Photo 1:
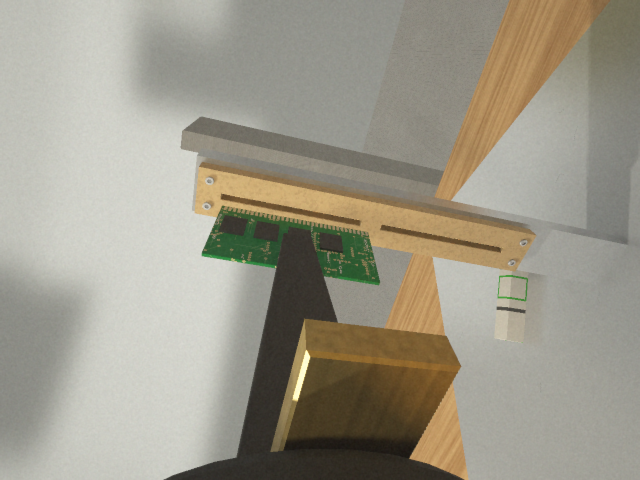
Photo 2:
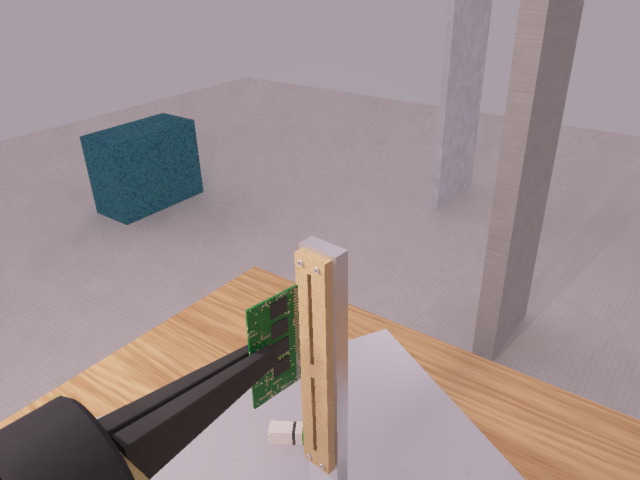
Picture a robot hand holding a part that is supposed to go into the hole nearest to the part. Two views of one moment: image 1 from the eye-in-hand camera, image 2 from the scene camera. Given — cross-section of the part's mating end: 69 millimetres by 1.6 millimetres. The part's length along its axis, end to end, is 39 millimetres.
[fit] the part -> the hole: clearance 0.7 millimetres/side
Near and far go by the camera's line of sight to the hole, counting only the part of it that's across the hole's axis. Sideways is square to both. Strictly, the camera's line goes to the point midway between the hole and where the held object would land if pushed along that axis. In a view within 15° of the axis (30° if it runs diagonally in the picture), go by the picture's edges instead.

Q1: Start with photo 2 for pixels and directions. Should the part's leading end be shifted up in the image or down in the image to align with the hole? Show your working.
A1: Leading end at x=298, y=333, hole at x=310, y=322
Gap along the axis ≈ 11.7 mm
Pushed straight in, it lands at x=311, y=324
Its miss has a component of 2.3 px down in the image
Scale that way ≈ 1.59 px/mm
Offset = 2.3 / 1.59 = 1.4 mm
So: up
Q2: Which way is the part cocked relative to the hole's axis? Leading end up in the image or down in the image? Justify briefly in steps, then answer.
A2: Leading end at x=298, y=333
10 mm back along its center line: x=287, y=340
If it were straight, that would be at x=287, y=340
The difference has a component of 0.9 px up in the image
At about 1.66 px/mm, that's 0.9 / 1.66 = 0.5 mm
Its rear end leans asin(0.5 / 10) = 3° that way, so its leading end points down in the image
So: down
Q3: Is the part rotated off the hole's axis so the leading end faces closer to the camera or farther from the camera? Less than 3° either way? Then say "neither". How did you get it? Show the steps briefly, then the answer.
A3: Leading end at x=298, y=333
10 mm back along its center line: x=287, y=340
If it were straight, that would be at x=287, y=340
The difference has a component of 0.0 px closer to the camera
At about 0.9 px/mm, that's 0.0 / 0.9 = 0.0 mm
Its rear end leans asin(0.0 / 10) = 0° that way
So: neither
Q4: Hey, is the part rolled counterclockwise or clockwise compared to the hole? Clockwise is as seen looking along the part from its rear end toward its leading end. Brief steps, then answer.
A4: Across its leading end, its midline runs from x=297, y=286 to x=300, y=376
Matched to the hole, that would run from x=298, y=287 to x=299, y=375
So it's rolled about 2° counterclockwise
So: counterclockwise
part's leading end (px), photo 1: x=296, y=220
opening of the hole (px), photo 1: x=293, y=210
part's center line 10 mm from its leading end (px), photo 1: x=295, y=231
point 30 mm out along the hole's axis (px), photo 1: x=294, y=241
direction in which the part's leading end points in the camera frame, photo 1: [-0.02, -0.53, 0.85]
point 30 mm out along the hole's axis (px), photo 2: x=276, y=345
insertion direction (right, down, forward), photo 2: [0.66, -0.36, 0.65]
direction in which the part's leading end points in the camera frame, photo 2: [0.69, -0.32, 0.65]
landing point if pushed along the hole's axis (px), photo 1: x=296, y=209
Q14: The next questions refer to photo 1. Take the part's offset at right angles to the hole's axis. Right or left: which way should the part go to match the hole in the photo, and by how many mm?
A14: Left, 1.4 mm
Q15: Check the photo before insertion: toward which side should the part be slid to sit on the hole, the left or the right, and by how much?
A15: The left, 1.4 mm
